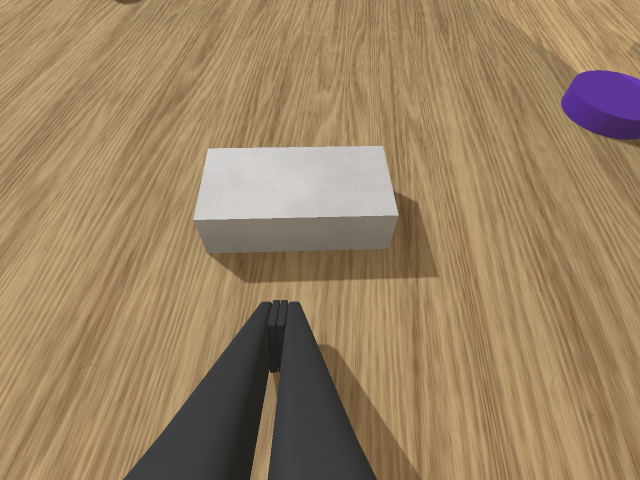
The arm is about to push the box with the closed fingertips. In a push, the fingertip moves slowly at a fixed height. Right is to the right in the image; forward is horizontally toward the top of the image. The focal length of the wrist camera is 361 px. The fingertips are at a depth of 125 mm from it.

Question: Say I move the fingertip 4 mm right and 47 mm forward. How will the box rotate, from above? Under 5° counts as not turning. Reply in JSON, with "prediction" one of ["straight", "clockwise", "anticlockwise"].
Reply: {"prediction": "straight"}

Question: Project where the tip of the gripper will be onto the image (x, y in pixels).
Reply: (297, 218)

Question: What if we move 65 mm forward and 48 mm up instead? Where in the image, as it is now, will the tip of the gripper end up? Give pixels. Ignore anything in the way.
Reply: (284, 89)

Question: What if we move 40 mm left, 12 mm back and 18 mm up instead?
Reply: (133, 336)

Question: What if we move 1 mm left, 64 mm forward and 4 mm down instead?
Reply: (289, 194)

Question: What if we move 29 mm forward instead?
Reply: (285, 251)
